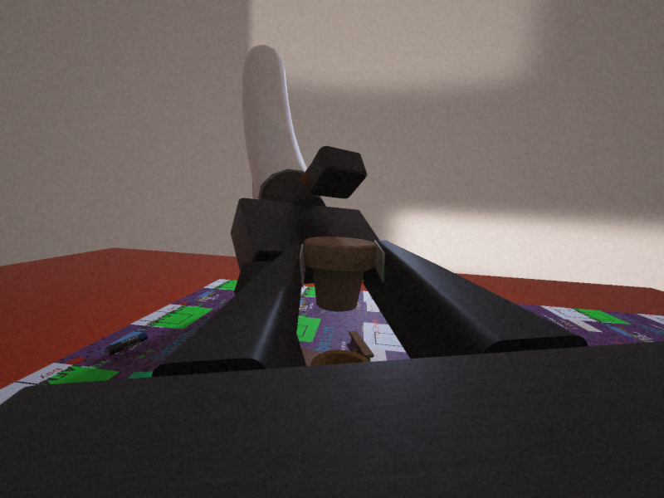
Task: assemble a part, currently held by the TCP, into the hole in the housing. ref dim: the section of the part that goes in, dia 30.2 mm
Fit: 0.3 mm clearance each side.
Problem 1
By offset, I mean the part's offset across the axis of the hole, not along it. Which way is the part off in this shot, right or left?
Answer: It's off to the left.
